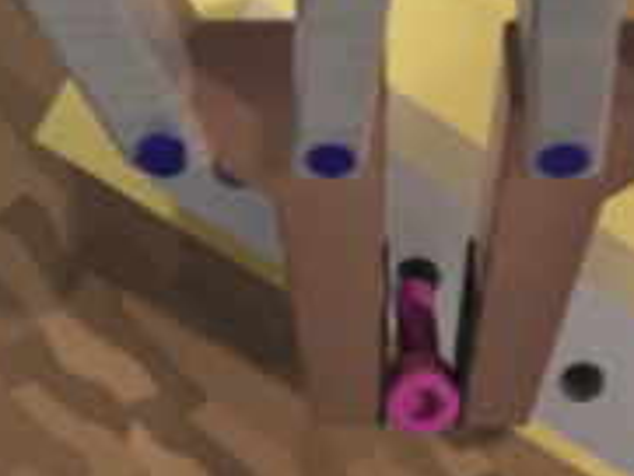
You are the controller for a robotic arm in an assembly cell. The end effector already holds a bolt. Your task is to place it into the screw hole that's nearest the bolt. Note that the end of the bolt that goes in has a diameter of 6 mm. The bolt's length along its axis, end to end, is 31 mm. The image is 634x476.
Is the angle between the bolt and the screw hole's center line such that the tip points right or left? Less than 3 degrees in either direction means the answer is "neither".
neither
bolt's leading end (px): [414, 297]
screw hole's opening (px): [416, 278]
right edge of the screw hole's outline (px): [440, 276]
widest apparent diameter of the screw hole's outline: 48 px
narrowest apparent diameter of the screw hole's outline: 44 px
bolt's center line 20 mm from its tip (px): [419, 362]
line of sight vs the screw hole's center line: 25 degrees
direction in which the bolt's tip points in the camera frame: [0.00, -0.48, 0.88]
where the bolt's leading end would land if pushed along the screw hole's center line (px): [413, 279]
